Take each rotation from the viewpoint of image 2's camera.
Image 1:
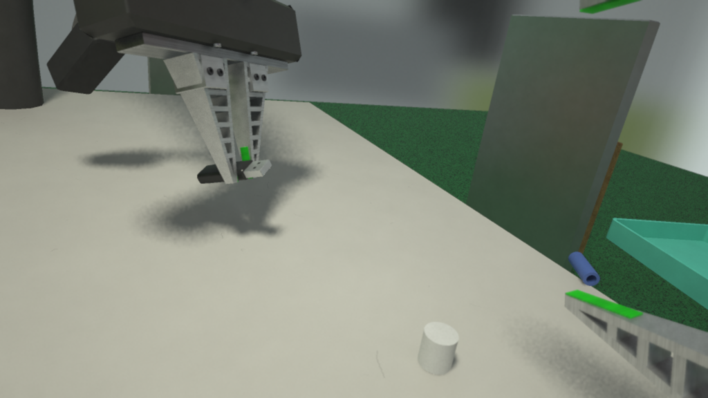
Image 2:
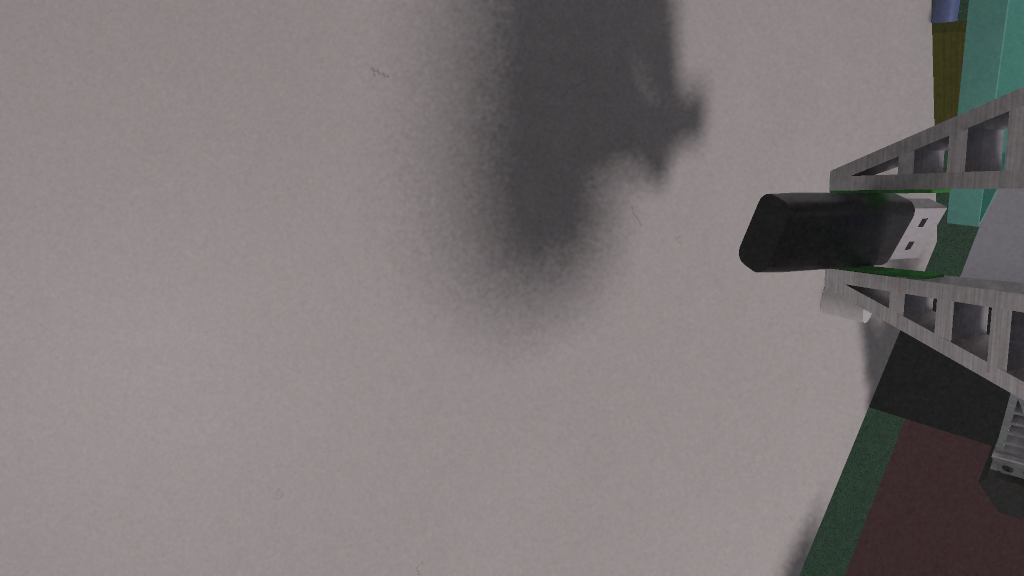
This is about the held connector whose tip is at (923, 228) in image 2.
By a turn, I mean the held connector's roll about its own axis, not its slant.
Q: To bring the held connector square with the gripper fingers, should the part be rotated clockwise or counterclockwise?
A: counterclockwise
